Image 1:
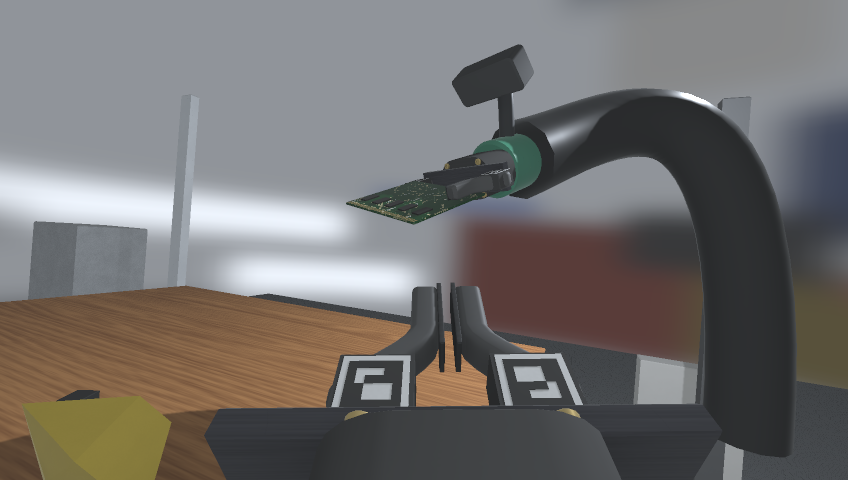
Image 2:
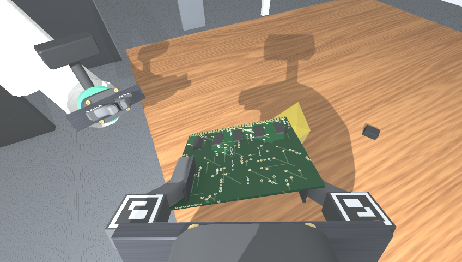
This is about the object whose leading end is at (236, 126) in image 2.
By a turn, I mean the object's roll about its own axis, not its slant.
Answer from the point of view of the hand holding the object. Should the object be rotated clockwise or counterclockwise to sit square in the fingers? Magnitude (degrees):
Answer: Clockwise, 11°

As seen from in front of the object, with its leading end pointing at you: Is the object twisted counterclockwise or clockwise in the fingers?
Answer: Clockwise

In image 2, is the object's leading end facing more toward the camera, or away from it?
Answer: Away

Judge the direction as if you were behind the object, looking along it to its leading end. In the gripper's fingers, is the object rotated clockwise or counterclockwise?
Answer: Counterclockwise

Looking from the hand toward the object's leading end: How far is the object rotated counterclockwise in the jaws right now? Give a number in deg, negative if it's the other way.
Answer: 11
